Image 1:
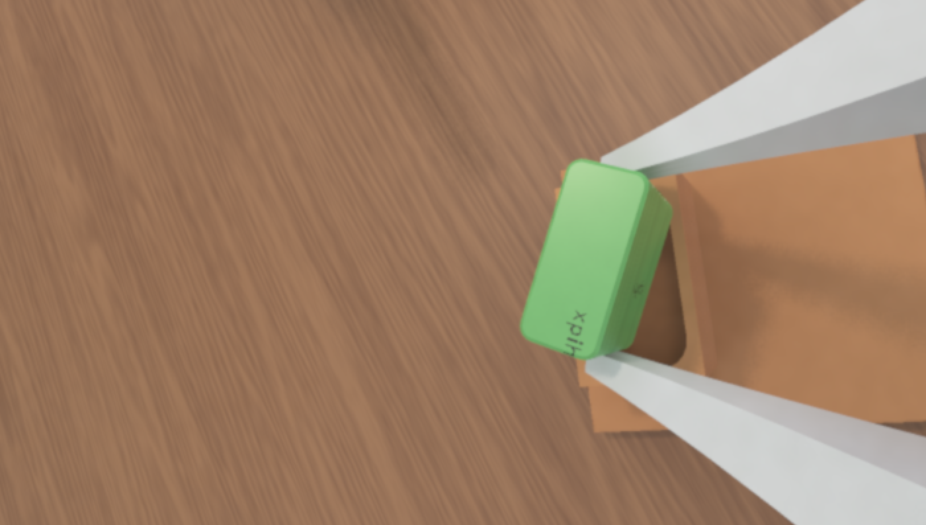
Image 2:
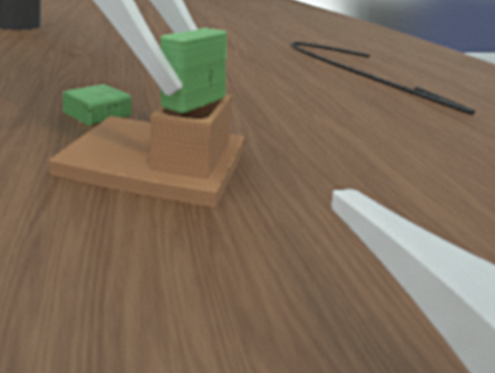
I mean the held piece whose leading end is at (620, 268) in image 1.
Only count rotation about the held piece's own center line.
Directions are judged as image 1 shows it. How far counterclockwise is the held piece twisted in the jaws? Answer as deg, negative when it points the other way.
-13
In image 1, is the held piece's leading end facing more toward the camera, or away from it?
Away
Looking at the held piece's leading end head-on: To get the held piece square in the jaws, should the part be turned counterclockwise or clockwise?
Clockwise
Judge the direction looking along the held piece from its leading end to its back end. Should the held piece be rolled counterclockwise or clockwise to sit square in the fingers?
Clockwise
